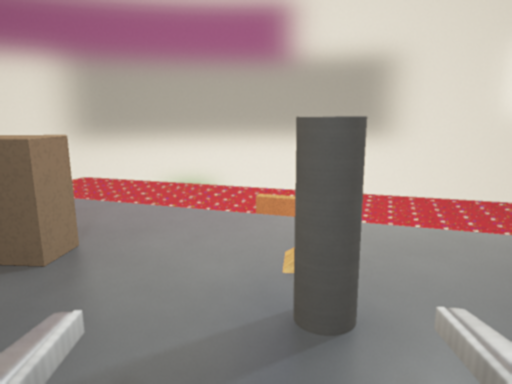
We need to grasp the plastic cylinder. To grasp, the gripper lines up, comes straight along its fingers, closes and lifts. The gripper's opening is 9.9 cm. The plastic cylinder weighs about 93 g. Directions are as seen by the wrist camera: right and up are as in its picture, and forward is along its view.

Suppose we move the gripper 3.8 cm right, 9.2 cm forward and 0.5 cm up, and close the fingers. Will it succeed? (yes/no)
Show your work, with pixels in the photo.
Open fingertips: (235, 251) and (422, 249)
Their height above the table: 4.1 cm
Way in: clear.
The fingers overlap it by 1.4 cm from their tips.
Width at the pads: 3.3 cm
Once gripped, the pads press on it about 15° from head-on.
Weight: about 93 g
Center of mass: (327, 223)
The pads can hold that.
Answer: yes

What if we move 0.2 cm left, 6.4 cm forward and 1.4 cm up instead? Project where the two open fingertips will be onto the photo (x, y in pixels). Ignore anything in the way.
(144, 241) and (363, 239)
